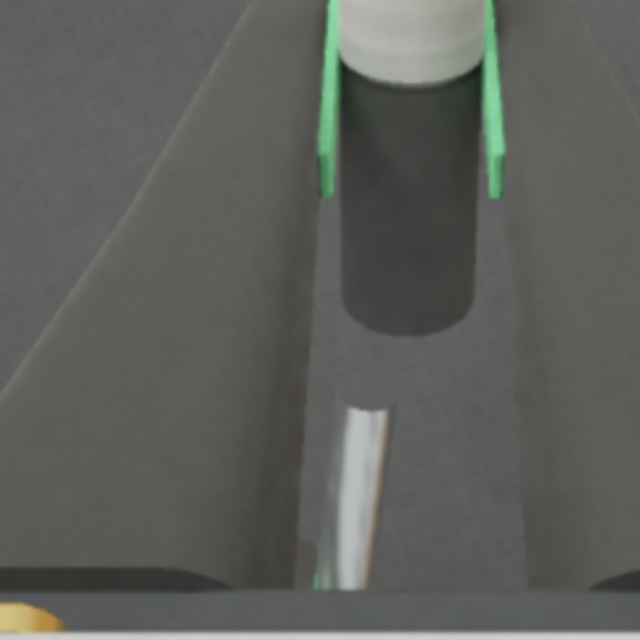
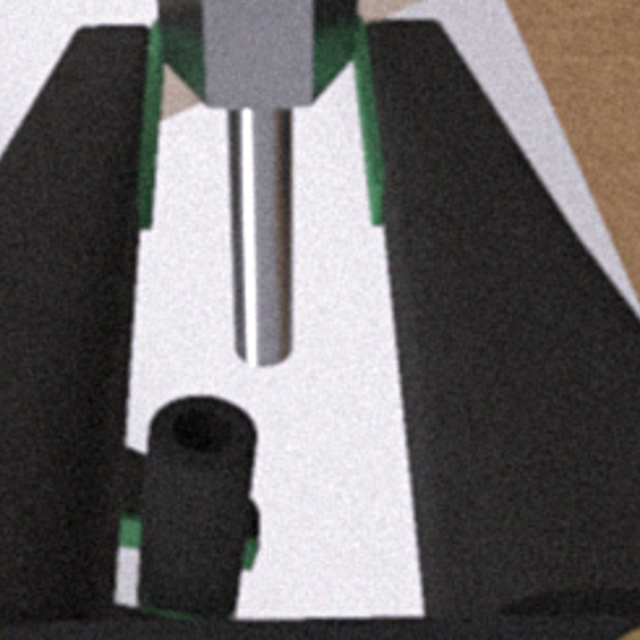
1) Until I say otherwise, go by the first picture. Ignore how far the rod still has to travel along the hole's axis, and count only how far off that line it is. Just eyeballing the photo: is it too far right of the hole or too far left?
It's too far left.

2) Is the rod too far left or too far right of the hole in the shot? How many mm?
Left, 3.7 mm

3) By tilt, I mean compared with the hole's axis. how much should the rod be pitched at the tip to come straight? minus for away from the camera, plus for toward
+6°

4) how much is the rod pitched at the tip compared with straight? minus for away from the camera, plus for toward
-6°

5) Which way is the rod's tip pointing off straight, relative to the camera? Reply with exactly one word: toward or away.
away

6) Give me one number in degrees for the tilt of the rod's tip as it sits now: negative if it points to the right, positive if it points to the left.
-6°

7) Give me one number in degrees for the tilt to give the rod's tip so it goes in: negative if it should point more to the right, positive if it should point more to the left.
+6°

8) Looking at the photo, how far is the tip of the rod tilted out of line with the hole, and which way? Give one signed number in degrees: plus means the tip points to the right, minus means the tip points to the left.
6°

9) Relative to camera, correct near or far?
Near
